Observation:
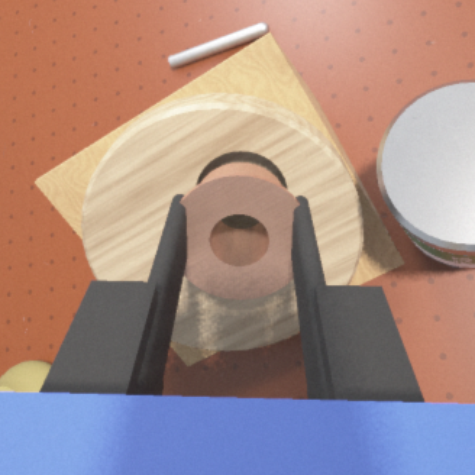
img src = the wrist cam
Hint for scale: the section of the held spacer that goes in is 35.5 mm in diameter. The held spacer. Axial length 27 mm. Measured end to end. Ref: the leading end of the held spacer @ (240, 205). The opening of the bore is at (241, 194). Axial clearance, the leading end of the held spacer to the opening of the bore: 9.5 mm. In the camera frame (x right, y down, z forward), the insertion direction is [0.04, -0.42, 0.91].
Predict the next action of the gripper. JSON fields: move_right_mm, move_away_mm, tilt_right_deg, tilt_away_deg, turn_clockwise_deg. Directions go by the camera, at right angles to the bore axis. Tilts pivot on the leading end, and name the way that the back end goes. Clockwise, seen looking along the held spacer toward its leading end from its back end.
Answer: {"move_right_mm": 0.0, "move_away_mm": -0.3, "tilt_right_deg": 0, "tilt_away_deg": 0, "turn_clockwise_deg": 0}
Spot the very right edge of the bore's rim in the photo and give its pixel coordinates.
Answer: (287, 197)
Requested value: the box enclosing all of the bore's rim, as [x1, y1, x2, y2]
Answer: [195, 151, 287, 234]
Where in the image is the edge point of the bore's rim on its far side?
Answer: (239, 235)
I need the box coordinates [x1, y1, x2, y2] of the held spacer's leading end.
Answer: [194, 162, 286, 245]
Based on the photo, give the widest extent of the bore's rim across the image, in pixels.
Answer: 93 px
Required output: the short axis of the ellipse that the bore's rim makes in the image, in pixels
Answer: 83 px
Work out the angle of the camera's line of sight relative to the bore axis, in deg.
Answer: 25 degrees
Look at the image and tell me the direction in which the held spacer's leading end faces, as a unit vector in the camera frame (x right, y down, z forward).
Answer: [0.03, -0.42, 0.91]
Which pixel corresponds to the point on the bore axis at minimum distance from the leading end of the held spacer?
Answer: (240, 205)
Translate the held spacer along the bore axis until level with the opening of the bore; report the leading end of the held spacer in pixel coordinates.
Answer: (241, 195)
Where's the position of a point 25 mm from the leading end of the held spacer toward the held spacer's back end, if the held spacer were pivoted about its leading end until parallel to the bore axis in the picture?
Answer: (238, 238)
